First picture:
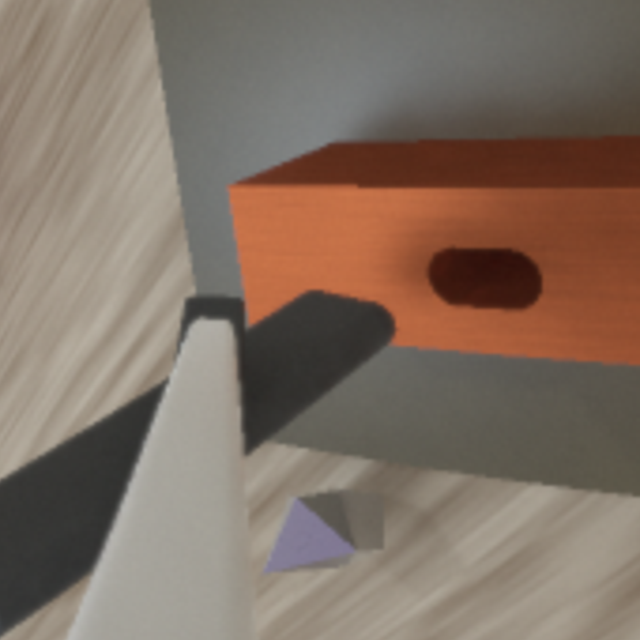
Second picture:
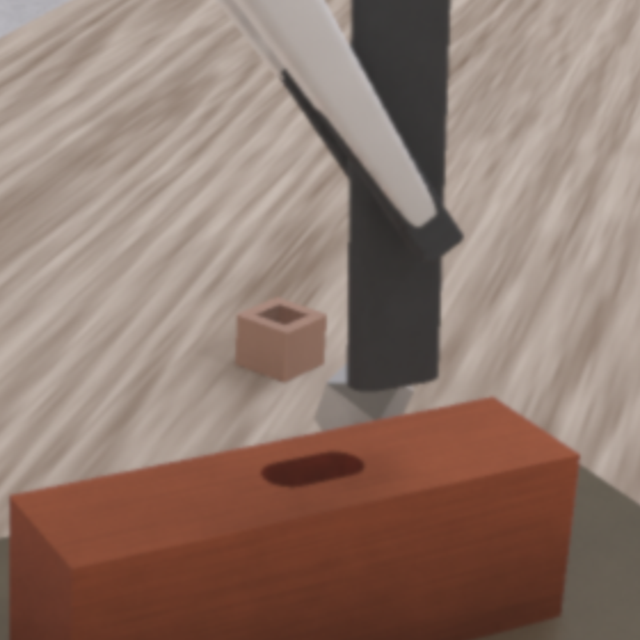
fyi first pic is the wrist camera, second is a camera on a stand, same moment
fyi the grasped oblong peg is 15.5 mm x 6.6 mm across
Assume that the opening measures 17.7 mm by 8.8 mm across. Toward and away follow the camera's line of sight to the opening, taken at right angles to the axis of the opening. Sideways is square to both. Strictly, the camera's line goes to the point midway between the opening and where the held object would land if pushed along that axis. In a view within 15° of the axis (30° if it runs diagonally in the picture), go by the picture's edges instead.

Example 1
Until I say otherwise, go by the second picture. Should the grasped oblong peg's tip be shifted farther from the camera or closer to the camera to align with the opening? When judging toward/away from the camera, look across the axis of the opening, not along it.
Closer
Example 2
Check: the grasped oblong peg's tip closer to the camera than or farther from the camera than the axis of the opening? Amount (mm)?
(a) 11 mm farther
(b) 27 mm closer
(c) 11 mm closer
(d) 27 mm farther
a
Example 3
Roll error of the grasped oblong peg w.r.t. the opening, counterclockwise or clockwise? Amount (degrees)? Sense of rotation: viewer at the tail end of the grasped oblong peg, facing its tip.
Clockwise, 9 degrees
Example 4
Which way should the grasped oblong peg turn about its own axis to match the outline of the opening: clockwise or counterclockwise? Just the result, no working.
Counterclockwise
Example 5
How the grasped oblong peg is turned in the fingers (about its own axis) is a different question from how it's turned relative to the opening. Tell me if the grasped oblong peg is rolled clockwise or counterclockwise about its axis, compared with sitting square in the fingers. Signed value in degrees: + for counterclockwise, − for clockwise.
2
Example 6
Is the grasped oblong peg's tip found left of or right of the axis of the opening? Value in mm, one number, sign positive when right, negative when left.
12
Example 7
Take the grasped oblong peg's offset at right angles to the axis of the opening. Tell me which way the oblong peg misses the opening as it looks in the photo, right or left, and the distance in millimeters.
Right, 12 millimeters
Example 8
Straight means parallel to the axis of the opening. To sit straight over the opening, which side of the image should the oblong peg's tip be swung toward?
Left
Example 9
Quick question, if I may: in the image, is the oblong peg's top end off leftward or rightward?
It is off 3° leftward.
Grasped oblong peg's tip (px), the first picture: [345, 317]
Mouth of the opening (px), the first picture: [483, 278]
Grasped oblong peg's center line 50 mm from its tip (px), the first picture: [109, 481]
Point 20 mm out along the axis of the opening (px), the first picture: [413, 331]
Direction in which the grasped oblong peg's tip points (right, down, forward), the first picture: [0.56, -0.19, 0.81]
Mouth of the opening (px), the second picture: [313, 469]
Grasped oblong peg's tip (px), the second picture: [392, 378]
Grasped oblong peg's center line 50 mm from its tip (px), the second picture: [399, 79]
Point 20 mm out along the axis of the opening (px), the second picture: [320, 353]
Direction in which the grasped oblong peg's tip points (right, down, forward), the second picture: [0.03, 0.92, 0.39]
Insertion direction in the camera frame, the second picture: [-0.02, 0.93, 0.36]
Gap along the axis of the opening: 12 mm
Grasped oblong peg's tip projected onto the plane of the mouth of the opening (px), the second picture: [387, 445]
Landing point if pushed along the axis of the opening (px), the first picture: [389, 289]
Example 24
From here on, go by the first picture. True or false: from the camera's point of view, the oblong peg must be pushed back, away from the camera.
False
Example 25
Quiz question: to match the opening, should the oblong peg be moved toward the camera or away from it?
Toward it
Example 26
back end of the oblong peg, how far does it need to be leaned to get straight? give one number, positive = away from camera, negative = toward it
+3°
